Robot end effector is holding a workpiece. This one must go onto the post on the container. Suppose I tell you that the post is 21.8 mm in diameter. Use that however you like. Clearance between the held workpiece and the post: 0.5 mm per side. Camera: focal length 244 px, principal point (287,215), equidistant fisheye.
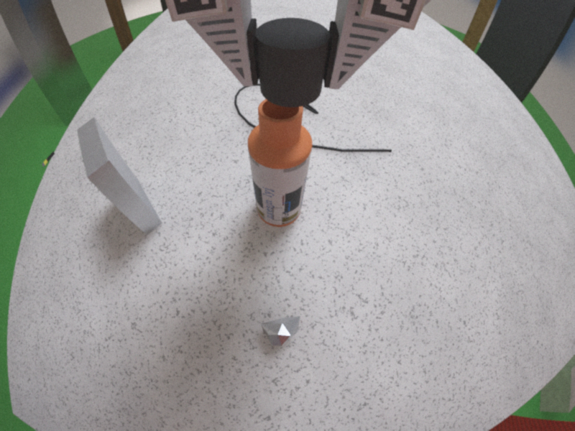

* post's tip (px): (280,107)
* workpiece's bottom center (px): (290,87)
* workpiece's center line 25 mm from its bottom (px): (292,37)
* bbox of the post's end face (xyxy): [258, 95, 302, 121]
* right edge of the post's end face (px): (302,108)
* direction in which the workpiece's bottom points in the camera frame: [-0.02, 0.33, 0.94]
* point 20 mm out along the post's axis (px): (281,72)
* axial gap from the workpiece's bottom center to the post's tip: 15.4 mm
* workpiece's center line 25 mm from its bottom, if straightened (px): (293,33)
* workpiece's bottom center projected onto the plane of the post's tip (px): (289,113)
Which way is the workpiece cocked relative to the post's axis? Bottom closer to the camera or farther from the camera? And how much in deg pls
farther, 7°
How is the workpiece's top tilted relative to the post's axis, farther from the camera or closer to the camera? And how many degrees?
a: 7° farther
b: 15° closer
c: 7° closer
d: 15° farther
c
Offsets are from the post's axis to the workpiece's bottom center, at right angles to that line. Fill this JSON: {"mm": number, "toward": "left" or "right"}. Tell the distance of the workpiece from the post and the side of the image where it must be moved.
{"mm": 4.3, "toward": "left"}
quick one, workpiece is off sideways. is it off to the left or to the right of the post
to the right
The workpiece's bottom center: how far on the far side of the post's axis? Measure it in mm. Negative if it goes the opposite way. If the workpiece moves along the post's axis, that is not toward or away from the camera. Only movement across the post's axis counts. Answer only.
-4.7
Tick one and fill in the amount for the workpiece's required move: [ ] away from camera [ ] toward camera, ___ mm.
Away from camera, 4.7 mm
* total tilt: 7°
